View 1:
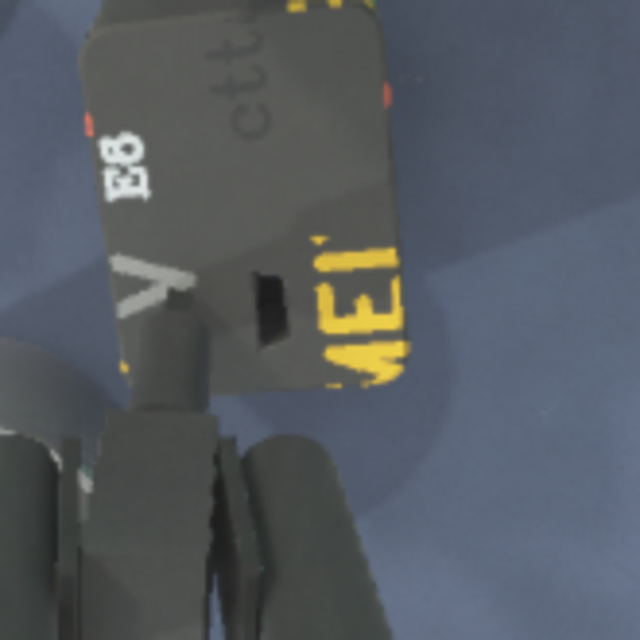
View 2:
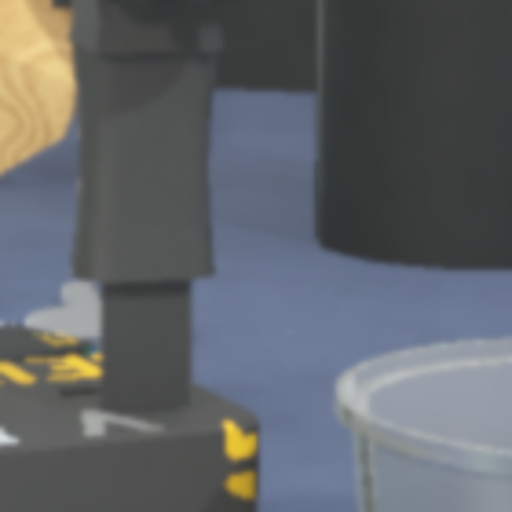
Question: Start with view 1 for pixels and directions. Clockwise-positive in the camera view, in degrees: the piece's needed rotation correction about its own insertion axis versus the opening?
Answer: -8°
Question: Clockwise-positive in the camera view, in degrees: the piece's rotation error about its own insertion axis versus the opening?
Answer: 8°
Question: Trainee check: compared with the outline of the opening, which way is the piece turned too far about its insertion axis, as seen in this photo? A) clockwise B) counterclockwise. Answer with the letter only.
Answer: A
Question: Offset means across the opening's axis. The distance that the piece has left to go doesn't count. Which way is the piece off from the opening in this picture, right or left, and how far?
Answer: Left, 11.3 mm
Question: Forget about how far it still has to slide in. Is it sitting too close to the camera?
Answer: No
